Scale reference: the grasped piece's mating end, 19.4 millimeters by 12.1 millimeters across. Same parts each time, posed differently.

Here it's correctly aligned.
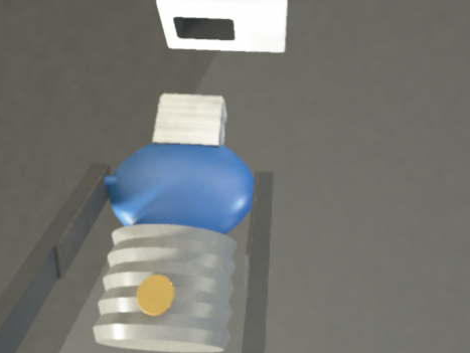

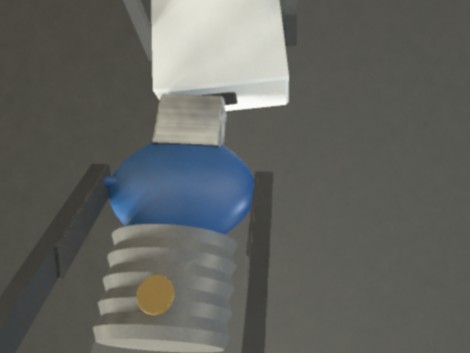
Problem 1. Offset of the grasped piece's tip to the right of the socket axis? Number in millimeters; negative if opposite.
-3.6

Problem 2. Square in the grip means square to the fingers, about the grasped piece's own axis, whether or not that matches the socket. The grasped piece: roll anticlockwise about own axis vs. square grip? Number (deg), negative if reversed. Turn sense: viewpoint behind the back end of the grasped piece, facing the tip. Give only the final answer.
0

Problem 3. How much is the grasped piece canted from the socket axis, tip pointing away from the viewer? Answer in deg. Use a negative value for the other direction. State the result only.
9

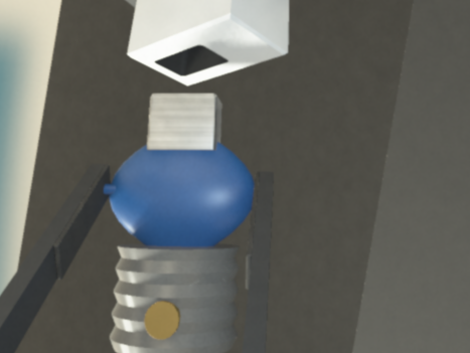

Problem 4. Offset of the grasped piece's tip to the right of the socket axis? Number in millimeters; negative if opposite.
0.1

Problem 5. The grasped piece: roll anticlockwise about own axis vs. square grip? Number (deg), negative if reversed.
2

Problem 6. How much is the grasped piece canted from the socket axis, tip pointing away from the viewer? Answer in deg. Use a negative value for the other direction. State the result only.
-11
